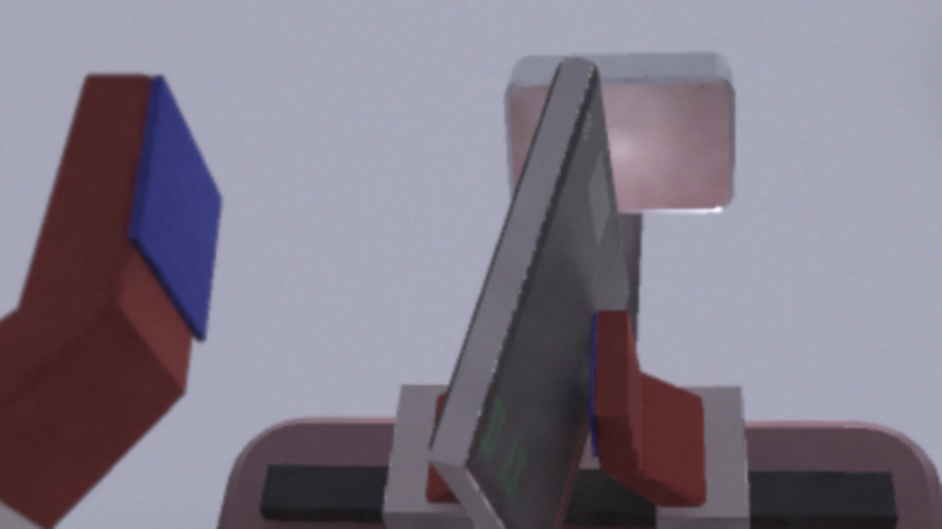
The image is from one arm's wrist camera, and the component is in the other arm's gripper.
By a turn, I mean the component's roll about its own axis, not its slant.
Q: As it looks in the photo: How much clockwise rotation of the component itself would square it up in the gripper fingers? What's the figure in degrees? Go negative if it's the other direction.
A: -15

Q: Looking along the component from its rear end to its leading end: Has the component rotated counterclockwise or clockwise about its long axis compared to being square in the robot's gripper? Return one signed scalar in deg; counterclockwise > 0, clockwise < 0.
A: 15
